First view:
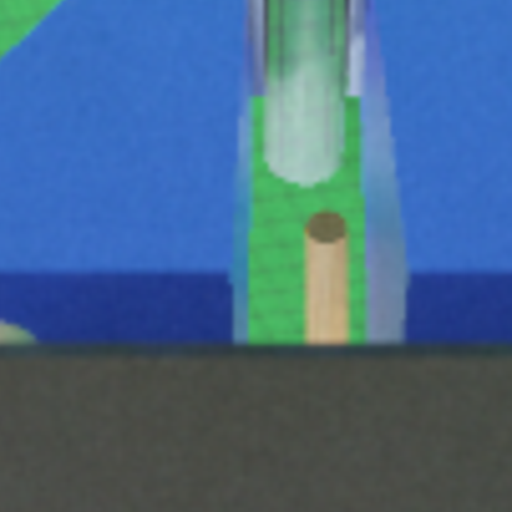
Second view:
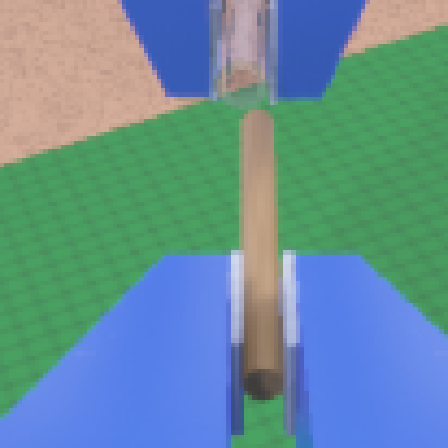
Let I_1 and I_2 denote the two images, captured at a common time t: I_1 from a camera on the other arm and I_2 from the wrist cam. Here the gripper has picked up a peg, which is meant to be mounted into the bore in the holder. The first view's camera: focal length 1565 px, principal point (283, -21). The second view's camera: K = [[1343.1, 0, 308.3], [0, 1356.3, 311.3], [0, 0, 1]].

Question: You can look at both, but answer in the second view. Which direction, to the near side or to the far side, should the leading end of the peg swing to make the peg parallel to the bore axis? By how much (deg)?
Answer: 1° to the far side
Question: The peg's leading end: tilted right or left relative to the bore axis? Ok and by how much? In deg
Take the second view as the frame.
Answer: 1° left
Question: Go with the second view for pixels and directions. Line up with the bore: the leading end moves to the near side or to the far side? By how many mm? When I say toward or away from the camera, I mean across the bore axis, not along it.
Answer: 0.2 mm to the near side
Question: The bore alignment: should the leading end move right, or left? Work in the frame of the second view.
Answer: Left
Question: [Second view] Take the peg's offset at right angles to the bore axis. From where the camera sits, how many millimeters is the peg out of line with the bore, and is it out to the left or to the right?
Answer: 2.2 mm, to the right
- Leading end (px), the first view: (326, 227)
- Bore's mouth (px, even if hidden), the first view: (304, 156)
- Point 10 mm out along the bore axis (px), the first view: (303, 228)
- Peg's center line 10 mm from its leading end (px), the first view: (327, 292)
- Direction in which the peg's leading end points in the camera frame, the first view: [-0.02, -0.76, -0.65]
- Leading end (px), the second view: (257, 124)
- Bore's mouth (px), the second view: (241, 84)
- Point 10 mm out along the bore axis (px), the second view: (240, 121)
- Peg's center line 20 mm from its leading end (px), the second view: (259, 213)
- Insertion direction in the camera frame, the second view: [-0.02, -0.60, 0.80]
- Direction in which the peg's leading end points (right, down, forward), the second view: [-0.04, -0.62, 0.78]
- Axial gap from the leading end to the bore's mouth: 10.1 mm
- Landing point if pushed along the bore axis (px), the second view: (258, 86)
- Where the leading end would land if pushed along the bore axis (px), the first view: (328, 153)
